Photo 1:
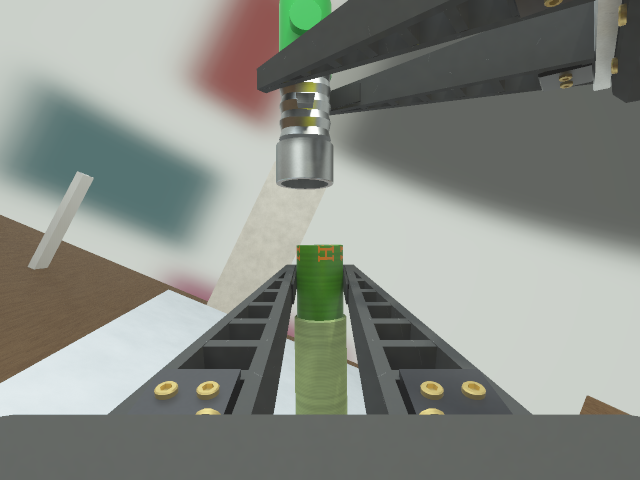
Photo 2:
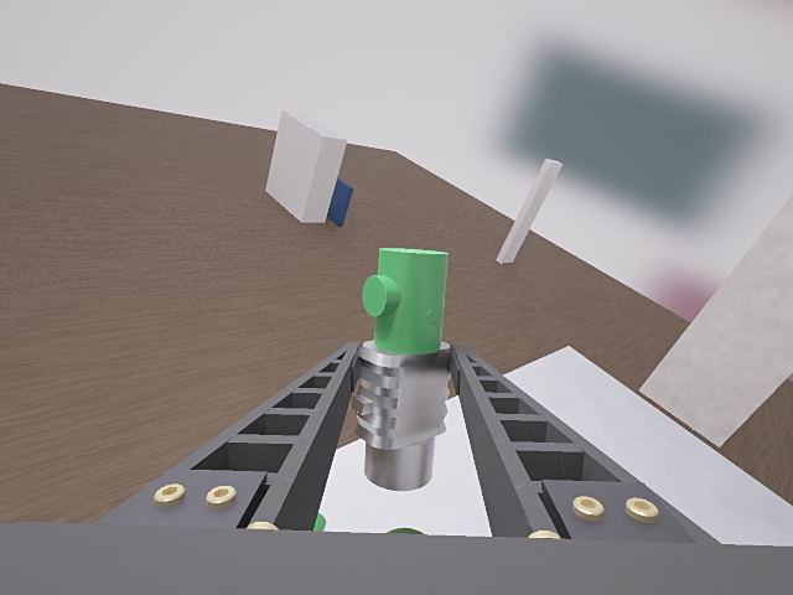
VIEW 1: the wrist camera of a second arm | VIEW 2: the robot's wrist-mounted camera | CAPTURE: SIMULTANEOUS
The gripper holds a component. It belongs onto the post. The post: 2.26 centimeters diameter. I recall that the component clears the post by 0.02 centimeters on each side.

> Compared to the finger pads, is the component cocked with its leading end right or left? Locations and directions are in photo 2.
Left
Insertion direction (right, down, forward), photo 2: [-0.01, 0.98, 0.18]
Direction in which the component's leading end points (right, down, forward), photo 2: [-0.07, 0.99, 0.16]
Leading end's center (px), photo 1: (304, 184)
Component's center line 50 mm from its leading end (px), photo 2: (406, 352)
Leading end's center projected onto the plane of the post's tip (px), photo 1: (305, 245)
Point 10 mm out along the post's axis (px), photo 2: (405, 524)
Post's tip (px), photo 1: (319, 245)
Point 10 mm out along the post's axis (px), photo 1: (319, 224)
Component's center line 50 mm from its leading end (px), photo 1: (305, 83)
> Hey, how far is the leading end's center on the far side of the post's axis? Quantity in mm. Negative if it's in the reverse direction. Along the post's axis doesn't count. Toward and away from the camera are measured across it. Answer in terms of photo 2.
6.0
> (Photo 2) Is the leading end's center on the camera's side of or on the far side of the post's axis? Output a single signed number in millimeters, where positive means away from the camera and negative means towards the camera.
6.0
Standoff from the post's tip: 29.6 mm
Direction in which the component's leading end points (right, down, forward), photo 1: [0.00, 1.00, -0.05]
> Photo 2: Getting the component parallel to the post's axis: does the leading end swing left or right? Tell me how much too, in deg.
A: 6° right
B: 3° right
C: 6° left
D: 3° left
B
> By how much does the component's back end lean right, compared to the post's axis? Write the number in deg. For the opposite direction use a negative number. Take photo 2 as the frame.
3
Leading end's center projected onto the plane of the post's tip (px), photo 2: (397, 536)
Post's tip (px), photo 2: (405, 546)
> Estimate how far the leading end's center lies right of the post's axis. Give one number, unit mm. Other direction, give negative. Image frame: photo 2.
-3.5
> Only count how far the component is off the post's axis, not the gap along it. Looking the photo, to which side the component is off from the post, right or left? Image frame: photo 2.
Left
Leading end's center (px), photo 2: (398, 471)
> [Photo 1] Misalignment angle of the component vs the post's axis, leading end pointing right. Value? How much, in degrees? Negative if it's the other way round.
-1
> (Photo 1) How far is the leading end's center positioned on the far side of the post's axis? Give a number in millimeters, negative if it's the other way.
1.0
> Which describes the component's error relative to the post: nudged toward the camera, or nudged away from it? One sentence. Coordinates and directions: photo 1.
It's nudged away from the camera.
